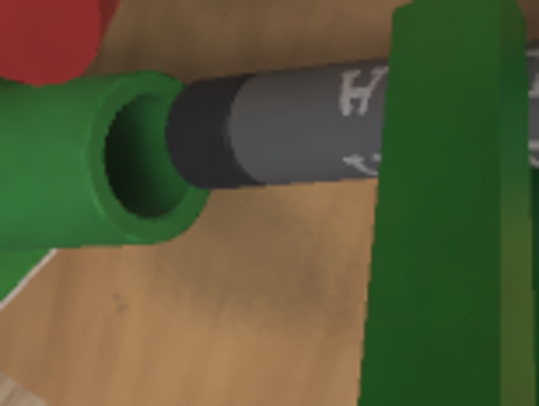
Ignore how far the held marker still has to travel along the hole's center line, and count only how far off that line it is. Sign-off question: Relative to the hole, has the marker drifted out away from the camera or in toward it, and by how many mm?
Out away from the camera, 4 mm
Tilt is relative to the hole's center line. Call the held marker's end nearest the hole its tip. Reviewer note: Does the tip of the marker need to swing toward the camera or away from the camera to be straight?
The tip needs to swing 3° toward the camera.
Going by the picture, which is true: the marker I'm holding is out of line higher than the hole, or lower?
higher
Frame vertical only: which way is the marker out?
Toward the top
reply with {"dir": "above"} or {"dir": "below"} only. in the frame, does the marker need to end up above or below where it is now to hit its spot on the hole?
{"dir": "below"}
